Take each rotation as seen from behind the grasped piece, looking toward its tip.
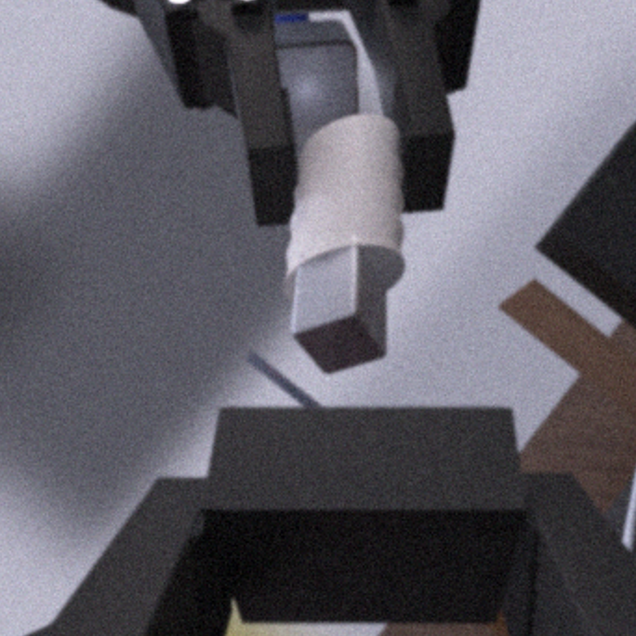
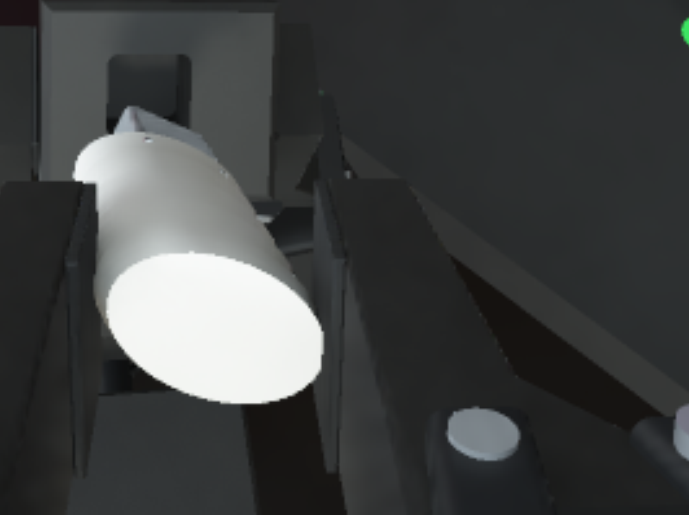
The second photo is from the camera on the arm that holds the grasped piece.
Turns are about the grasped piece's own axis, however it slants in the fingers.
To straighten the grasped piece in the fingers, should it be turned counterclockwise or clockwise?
counterclockwise
